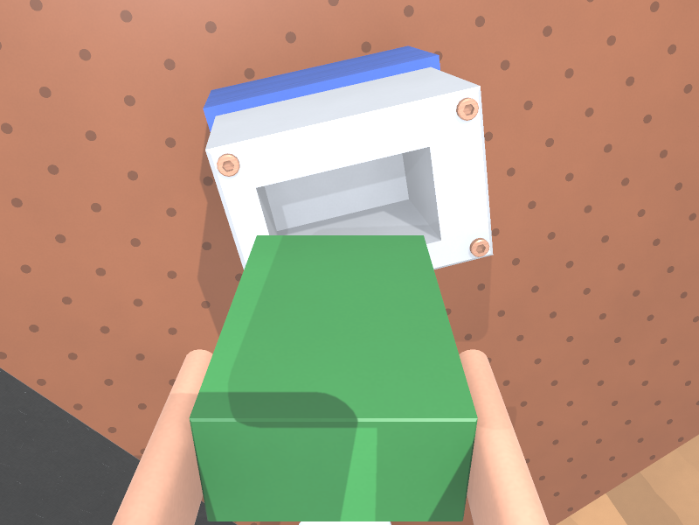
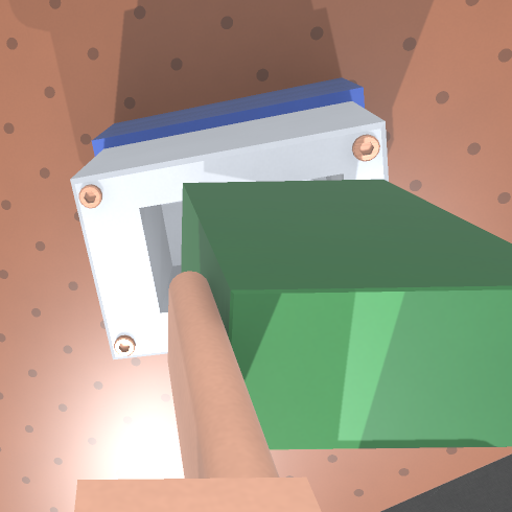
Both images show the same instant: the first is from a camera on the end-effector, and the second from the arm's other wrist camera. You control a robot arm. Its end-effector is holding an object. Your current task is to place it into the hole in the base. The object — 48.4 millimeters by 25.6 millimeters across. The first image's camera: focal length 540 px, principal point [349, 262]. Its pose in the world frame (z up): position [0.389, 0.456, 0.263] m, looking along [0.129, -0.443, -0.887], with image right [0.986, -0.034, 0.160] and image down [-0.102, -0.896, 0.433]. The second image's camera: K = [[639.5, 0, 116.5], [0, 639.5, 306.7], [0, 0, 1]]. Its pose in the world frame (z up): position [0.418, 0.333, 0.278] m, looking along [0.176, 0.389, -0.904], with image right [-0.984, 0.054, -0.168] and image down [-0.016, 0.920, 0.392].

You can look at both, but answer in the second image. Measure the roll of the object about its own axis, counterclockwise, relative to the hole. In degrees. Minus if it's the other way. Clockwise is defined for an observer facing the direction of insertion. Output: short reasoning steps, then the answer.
Across its tip, its midline runs from [183, 233] to [374, 230]
Matched to the hole, that would run from [184, 250] to [374, 212]
So it's rolled about 11° clockwise
Answer: -11

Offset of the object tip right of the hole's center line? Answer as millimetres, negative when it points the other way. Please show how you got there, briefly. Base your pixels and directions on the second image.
Tip at [278, 232], hole at [245, 248]
Gap along the axis ≈ 19.5 mm
Pushed straight in, it lands at [274, 211]
Its miss has a component of 32.8 px right
Scale that way ≈ 3.64 px/mm
Offset = 32.8 / 3.64 = 9.0 mm
Answer: 9.0

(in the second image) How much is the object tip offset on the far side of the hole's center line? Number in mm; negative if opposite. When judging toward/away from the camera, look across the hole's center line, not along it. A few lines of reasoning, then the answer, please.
The second image: tip at [278, 232], hole at [245, 248]
The first image: tip at [340, 273], hole at [353, 215]
Let g be the gap along the axis, d the offset away from the second image's camera, and s the offset to the right in the second image
s ≈ 9.0 mm
In the second image it looks -3.5 mm out along the axis: 0.31 g + 0.95 d - 0.07 s = -3.5
In the first image it looks 14.1 mm out along the axis: 0.39 g - 0.9 d - 0.21 s = 14.1
Solving: g = 19.4 mm, d = -9.4 mm
Answer: -9.4

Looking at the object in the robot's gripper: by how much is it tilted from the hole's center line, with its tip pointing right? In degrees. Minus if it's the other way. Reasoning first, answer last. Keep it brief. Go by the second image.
Tip at [278, 232]
50 mm back along its center line: [342, 306]
If it were straight, that would be at [295, 311]
The difference has a component of 47.2 px right
At about 5.85 px/mm, that's 47.2 / 5.85 = 8.1 mm
Its rear end leans asin(8.1 / 50) = 9° that way, so its tip points left
Answer: -9
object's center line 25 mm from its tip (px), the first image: [339, 319]
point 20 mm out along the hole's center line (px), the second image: [246, 272]
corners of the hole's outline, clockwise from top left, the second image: [138, 208], [343, 173], [352, 288], [160, 313]
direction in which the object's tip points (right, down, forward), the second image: [0.01, -0.38, 0.93]
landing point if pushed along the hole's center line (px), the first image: [332, 247]

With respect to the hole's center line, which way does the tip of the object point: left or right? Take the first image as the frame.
right
